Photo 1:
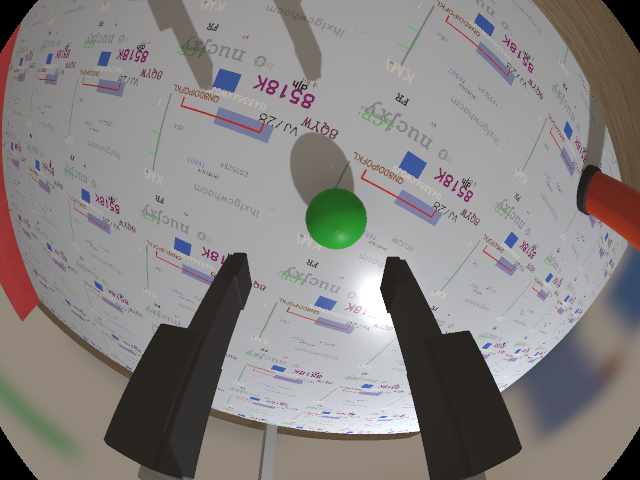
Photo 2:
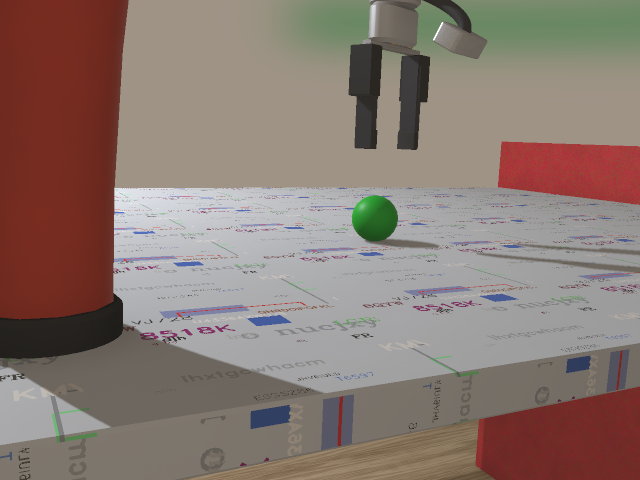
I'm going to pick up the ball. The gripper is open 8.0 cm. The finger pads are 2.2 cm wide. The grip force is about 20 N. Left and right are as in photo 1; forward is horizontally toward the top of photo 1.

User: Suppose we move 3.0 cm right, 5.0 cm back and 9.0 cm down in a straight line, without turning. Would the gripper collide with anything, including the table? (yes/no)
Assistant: no
